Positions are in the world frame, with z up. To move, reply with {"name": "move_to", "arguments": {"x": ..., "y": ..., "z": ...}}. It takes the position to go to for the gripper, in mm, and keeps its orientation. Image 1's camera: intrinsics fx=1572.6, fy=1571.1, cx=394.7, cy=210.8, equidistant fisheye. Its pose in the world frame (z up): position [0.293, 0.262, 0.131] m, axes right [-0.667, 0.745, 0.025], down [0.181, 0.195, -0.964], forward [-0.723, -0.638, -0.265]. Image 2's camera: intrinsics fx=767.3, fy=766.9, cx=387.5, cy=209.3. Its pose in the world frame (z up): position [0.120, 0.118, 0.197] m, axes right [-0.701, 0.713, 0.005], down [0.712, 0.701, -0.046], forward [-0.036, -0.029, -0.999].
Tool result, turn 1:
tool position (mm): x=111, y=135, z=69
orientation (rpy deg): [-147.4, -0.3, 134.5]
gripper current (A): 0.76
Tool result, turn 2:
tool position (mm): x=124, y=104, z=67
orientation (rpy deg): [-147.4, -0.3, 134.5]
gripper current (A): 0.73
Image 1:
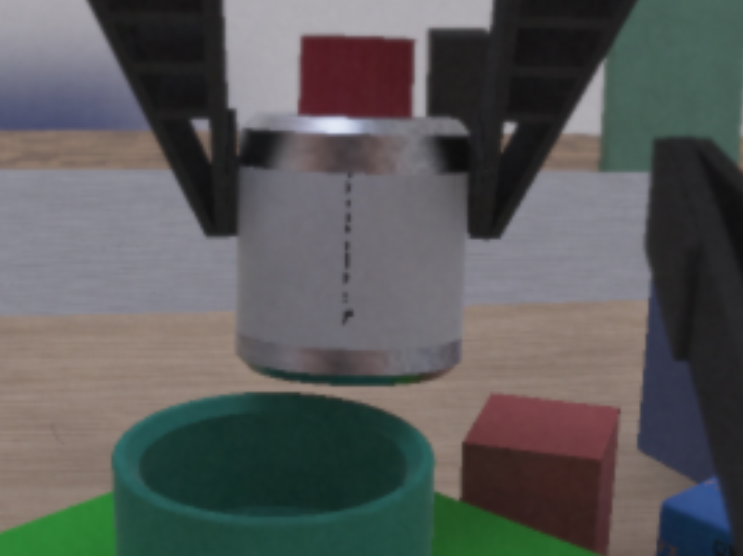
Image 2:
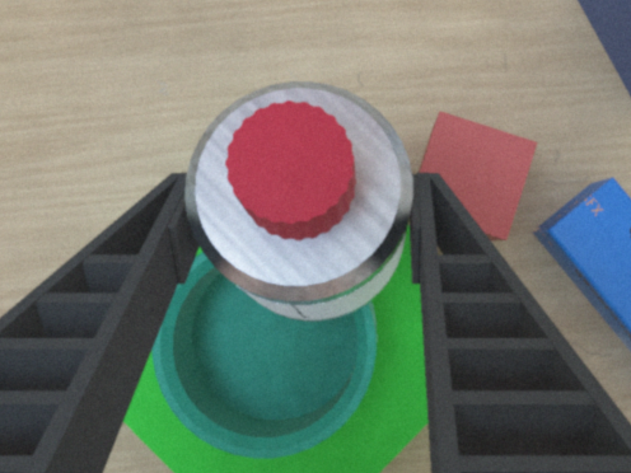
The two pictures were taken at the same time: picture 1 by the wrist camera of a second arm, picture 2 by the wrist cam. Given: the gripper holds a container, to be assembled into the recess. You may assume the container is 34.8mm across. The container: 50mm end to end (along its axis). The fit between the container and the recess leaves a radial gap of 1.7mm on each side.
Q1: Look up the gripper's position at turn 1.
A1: x=111, y=135, z=69
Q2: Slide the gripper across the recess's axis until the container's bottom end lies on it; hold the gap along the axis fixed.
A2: {"name": "move_to", "arguments": {"x": 148, "y": 112, "z": 67}}
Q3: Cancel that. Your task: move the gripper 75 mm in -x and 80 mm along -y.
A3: {"name": "move_to", "arguments": {"x": 49, "y": 24, "z": 67}}
